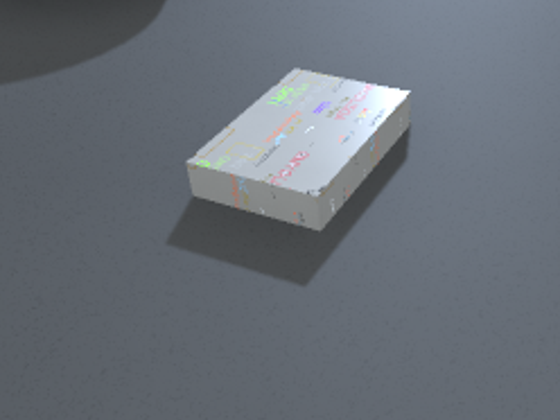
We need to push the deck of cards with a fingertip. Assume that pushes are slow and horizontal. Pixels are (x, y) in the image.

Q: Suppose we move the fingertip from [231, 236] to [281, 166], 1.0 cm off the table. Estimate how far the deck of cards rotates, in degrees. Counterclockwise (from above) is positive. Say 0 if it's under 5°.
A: 0
